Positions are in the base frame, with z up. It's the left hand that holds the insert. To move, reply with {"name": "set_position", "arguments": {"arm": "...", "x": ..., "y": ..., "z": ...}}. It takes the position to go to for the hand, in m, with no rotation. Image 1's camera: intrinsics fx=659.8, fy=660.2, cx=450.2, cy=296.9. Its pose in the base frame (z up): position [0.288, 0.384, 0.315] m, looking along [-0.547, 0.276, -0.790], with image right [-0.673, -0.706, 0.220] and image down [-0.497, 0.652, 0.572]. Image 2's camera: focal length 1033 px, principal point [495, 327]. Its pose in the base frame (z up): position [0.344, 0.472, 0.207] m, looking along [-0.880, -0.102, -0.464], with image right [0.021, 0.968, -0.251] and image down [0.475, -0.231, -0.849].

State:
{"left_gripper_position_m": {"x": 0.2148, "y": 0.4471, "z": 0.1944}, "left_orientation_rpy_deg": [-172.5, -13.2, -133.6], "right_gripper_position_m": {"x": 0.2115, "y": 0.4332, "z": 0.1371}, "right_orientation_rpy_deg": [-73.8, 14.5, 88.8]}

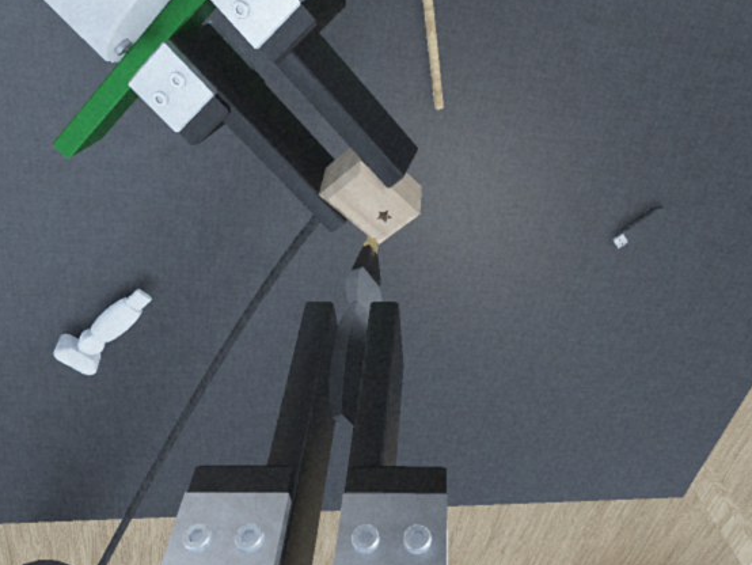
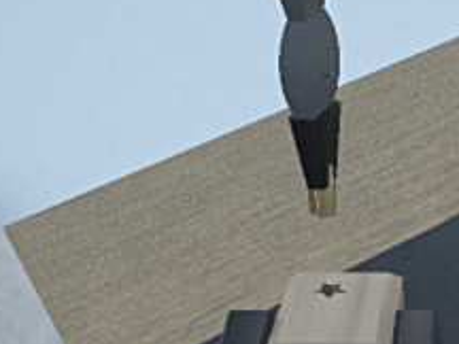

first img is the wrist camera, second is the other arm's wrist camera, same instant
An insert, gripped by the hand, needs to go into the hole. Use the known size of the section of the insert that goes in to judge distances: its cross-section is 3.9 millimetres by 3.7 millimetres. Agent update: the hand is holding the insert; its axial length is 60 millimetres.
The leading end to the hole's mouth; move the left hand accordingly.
{"name": "set_position", "arguments": {"arm": "left", "x": 0.2114, "y": 0.4431, "z": 0.1818}}
